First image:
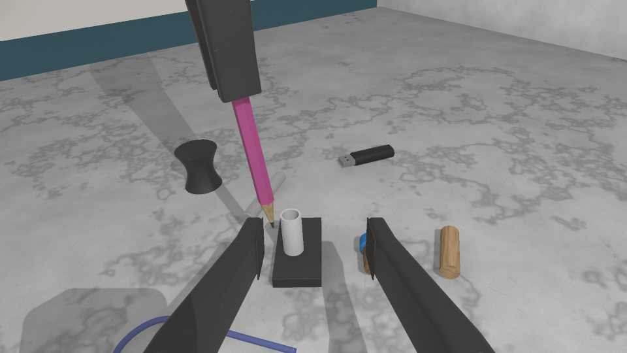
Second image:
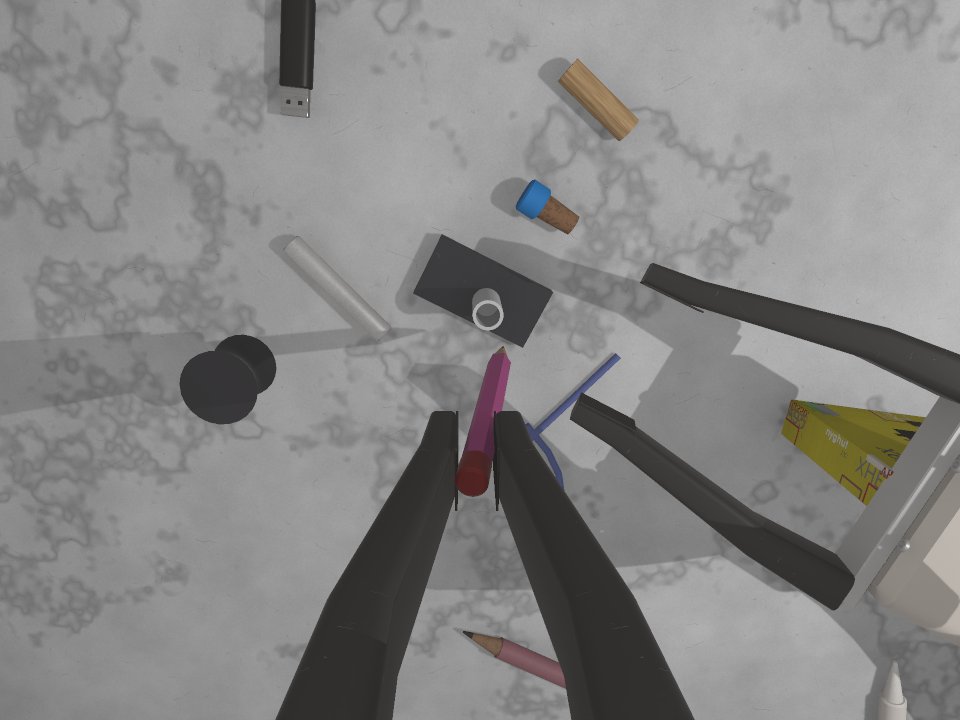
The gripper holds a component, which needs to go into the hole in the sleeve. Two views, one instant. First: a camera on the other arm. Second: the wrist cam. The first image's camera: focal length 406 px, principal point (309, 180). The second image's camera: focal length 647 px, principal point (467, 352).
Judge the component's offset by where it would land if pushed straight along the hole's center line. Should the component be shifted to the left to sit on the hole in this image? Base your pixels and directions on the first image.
No
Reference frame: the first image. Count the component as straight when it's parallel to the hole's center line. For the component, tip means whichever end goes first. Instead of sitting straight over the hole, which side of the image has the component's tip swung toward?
Right
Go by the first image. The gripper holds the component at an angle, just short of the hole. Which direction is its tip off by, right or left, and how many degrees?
Right, 6 degrees
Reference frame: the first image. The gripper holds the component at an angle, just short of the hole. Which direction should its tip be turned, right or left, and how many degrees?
Left, 6 degrees
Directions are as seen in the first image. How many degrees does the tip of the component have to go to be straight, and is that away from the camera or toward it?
6°, away from the camera
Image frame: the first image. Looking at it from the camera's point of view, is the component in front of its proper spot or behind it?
front
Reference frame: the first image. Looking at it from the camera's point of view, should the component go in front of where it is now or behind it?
behind
